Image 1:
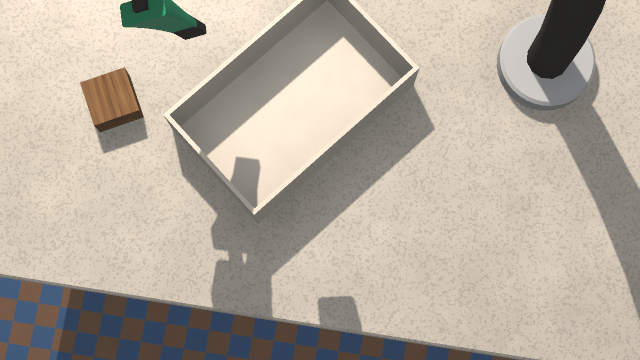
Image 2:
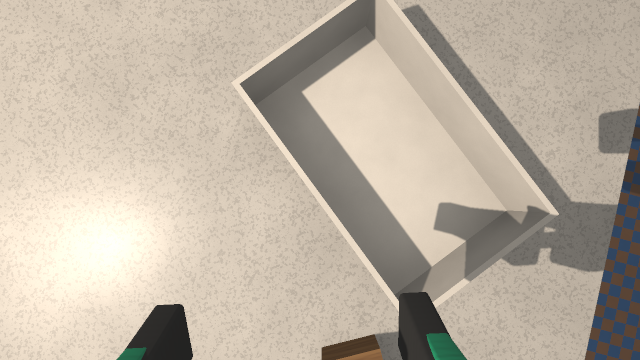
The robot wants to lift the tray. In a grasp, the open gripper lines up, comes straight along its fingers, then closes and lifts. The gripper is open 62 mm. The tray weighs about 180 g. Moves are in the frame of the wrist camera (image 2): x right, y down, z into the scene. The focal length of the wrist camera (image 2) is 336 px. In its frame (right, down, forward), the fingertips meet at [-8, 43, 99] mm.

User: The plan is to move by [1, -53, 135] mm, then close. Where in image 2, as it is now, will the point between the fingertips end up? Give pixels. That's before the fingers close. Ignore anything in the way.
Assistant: [310, 165]

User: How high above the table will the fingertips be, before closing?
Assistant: 42 mm

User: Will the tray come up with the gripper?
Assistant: Yes
